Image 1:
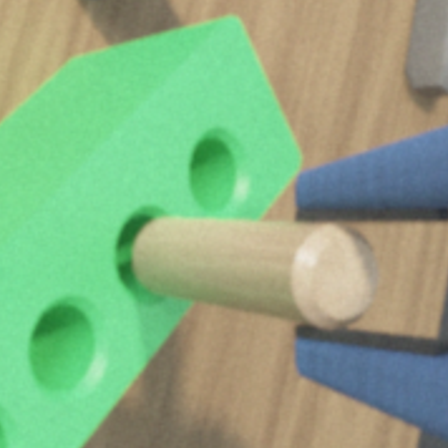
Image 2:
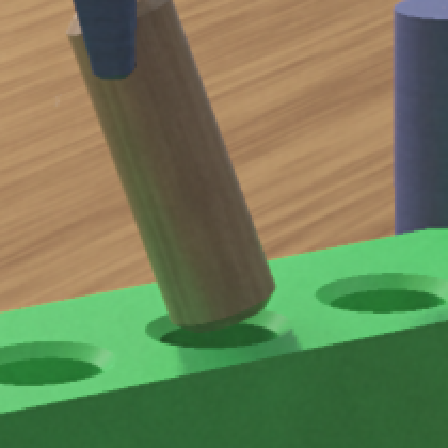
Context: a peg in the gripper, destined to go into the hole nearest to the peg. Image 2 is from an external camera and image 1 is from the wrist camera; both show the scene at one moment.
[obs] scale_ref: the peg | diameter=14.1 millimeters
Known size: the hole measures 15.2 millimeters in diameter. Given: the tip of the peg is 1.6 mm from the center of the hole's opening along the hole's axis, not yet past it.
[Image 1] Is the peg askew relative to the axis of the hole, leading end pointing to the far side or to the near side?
far side
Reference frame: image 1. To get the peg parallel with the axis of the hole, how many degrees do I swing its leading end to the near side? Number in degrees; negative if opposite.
16
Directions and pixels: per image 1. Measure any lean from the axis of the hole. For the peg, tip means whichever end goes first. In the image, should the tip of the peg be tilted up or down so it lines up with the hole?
down
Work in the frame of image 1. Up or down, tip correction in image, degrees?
Down 3°
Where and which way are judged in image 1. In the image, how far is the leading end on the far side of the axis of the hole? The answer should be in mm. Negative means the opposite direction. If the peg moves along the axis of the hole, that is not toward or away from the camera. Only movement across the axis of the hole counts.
1.3
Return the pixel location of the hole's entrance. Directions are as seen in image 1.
(150, 255)
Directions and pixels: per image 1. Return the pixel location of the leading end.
(162, 256)
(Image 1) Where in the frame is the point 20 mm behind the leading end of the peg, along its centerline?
(233, 264)
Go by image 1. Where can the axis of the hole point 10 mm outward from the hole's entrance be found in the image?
(194, 256)
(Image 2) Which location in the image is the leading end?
(227, 314)
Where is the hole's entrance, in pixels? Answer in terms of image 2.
(218, 327)
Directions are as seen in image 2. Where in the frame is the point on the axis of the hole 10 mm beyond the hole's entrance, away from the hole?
(213, 250)
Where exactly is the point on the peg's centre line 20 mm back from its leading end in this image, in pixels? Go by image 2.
(174, 167)
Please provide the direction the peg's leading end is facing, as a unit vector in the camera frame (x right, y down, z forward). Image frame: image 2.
[0.34, 0.94, 0.04]
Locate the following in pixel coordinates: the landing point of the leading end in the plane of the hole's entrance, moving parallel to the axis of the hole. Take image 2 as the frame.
(228, 327)
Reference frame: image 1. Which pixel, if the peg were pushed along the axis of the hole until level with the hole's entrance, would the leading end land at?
(155, 255)
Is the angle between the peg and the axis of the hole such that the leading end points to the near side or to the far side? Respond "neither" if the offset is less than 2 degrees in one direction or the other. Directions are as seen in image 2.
neither
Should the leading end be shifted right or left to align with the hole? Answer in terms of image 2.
left
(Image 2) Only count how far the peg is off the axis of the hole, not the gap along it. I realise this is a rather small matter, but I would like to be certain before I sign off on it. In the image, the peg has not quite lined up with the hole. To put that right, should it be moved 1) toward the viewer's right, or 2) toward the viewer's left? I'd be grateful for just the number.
2
